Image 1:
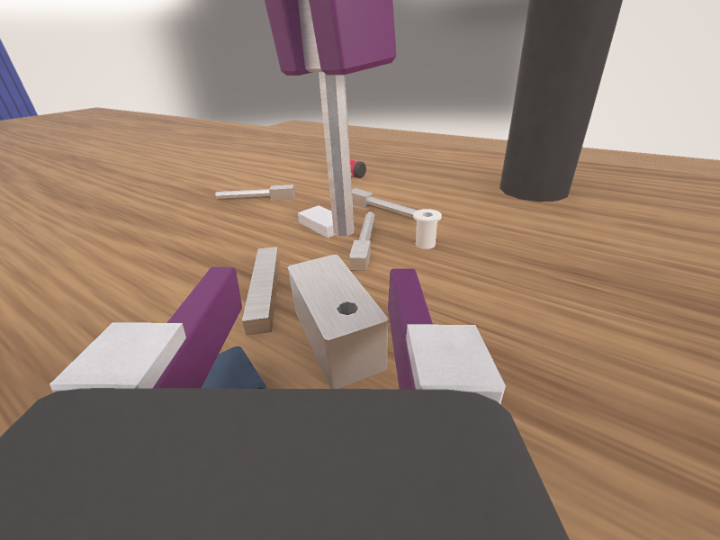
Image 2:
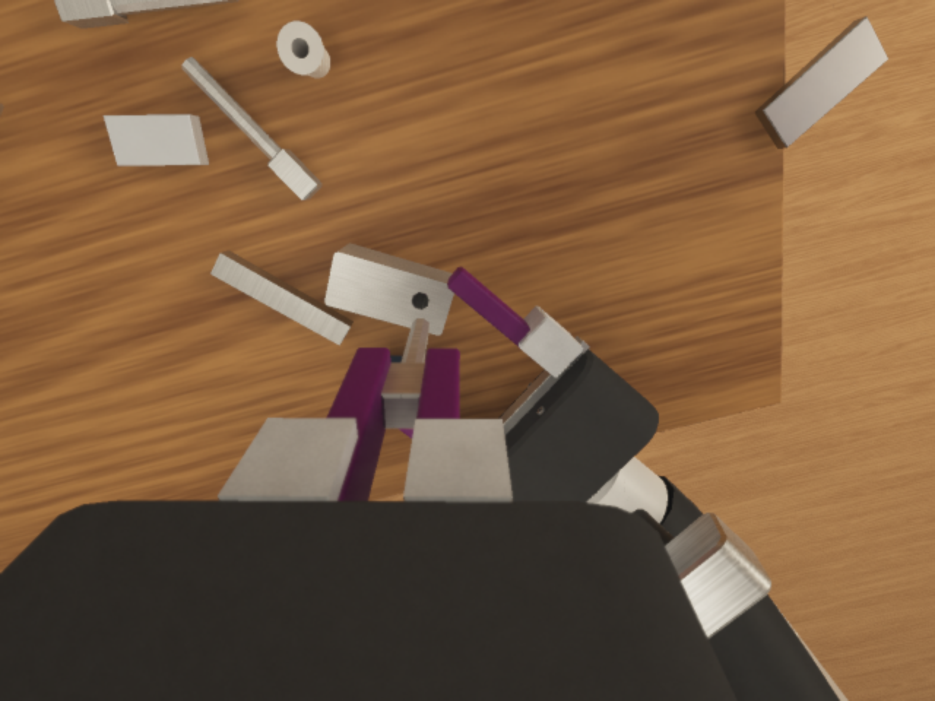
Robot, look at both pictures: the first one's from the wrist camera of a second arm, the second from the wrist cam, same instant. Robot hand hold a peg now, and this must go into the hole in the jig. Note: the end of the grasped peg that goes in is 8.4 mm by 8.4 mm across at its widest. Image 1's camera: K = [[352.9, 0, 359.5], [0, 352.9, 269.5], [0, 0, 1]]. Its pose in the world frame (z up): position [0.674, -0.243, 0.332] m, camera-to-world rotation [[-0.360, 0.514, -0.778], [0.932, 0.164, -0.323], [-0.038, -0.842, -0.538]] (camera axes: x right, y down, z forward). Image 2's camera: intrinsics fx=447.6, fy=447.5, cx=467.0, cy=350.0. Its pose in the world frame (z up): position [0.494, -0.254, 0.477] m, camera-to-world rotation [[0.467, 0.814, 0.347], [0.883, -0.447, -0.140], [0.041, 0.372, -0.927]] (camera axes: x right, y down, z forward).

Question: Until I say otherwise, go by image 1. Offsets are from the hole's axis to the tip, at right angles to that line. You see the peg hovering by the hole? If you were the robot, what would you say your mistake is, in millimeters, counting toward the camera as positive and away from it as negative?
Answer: +3 mm
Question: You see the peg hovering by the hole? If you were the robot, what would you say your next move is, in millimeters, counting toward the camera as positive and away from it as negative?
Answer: -3 mm
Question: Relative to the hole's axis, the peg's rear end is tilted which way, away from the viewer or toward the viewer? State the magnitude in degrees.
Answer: Away, 1 deg
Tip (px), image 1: [343, 231]
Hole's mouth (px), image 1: [347, 307]
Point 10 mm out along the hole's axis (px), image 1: [346, 291]
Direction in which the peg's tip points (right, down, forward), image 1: [0.04, 0.85, 0.53]
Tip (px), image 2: [420, 326]
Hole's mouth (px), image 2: [420, 301]
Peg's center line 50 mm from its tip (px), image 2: [411, 366]
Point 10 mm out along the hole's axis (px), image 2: [419, 305]
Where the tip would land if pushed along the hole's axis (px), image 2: [424, 302]
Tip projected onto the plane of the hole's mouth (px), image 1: [349, 310]
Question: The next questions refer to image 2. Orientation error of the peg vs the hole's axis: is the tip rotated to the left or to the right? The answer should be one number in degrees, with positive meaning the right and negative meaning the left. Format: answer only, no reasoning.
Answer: 1
